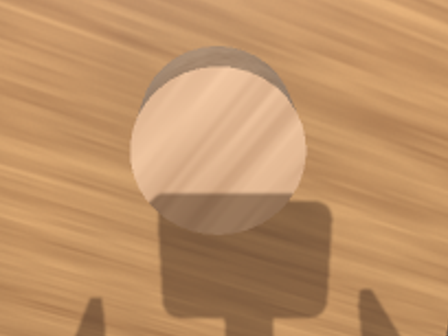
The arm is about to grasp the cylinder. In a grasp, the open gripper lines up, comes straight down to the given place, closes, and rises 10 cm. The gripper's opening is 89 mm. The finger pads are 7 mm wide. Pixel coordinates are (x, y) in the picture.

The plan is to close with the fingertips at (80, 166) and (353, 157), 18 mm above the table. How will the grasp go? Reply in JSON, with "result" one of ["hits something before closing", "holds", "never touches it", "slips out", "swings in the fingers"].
{"result": "holds"}
